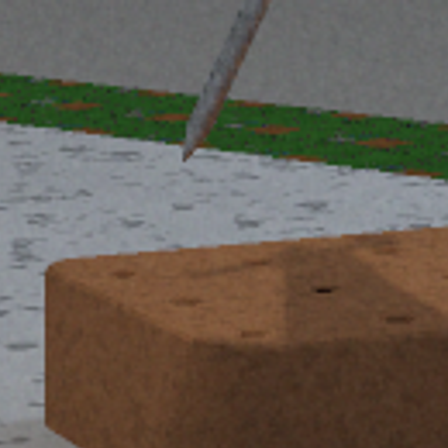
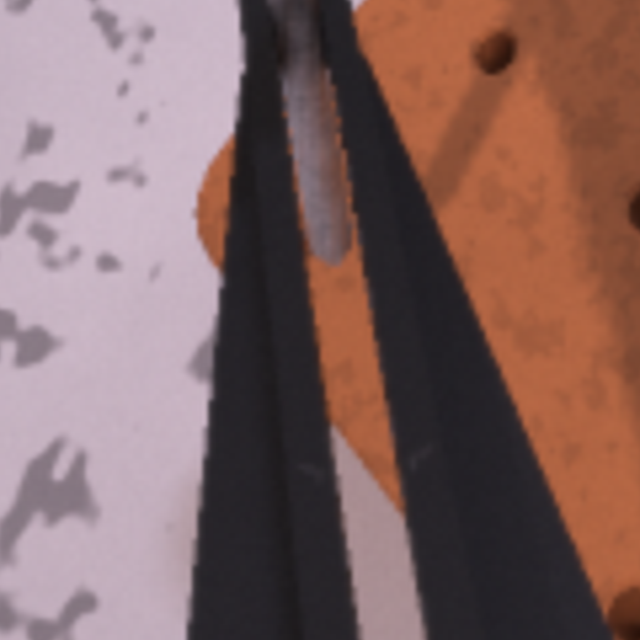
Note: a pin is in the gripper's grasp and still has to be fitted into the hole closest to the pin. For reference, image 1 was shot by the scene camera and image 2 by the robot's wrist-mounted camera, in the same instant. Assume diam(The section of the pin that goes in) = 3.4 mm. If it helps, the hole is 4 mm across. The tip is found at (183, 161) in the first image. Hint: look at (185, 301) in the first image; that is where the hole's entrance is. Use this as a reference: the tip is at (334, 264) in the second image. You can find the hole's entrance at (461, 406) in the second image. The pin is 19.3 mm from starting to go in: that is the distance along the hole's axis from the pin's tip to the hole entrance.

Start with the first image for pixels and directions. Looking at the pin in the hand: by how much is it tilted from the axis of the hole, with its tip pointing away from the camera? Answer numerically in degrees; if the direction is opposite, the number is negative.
13
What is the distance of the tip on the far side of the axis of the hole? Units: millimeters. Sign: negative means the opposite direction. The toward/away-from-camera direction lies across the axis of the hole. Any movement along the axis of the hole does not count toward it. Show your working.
The first image: tip at (183, 161), hole at (185, 301)
The second image: tip at (334, 264), hole at (461, 406)
Let g be the gap along the axis, d the offset away from the first image's camera, and s the offset to the right in the first image
s ≈ -0.7 mm
In the first image it looks 19.6 mm out along the axis: 0.98 g + 0.2 d = 19.6
In the second image it looks 13.7 mm out along the axis: 0.57 g + 0.7 d - 0.42 s = 13.7
Solving: g = 19.3 mm, d = 3.4 mm
=> 3.4
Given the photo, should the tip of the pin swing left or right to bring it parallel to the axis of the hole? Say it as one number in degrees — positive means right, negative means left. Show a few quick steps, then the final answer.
Tip at (183, 161)
20 mm back along its center line: (242, 34)
If it were straight, that would be at (187, 16)
The difference has a component of 55.3 px right
At about 7.24 px/mm, that's 55.3 / 7.24 = 7.6 mm
Its rear end leans asin(7.6 / 20) = 22° that way, so its tip points left
=> 22
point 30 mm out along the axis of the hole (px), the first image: (190, 87)
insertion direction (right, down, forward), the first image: [0.02, 0.93, 0.38]
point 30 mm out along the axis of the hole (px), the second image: (284, 235)
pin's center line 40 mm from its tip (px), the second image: (300, 43)
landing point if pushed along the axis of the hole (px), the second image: (445, 371)
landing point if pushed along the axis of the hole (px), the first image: (180, 296)
